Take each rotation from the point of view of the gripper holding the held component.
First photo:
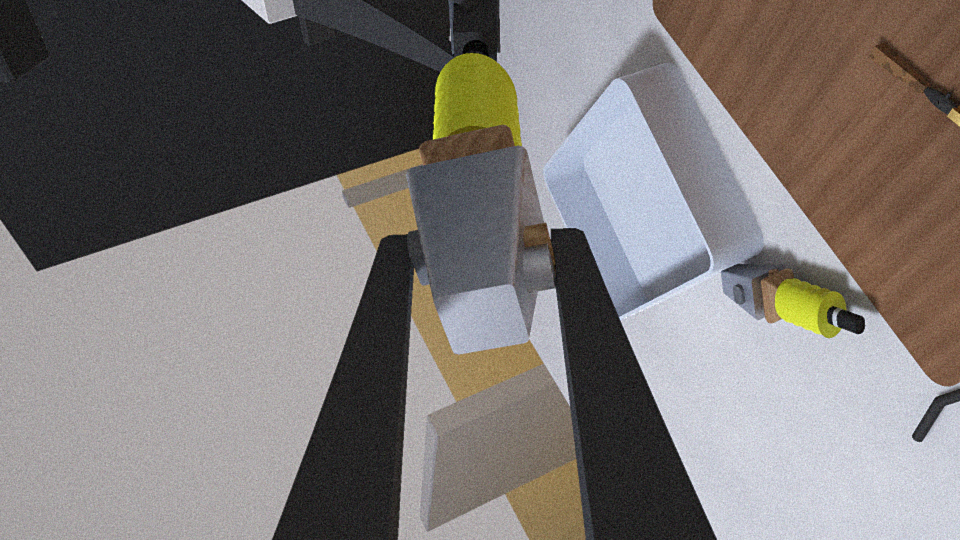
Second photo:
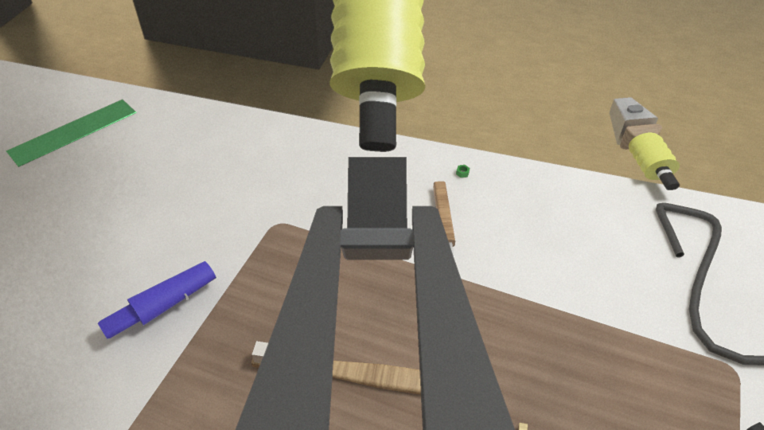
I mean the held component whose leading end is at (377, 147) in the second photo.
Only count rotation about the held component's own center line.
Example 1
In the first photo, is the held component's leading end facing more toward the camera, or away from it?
away
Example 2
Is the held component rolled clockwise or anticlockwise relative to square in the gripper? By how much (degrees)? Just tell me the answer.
11 degrees anticlockwise
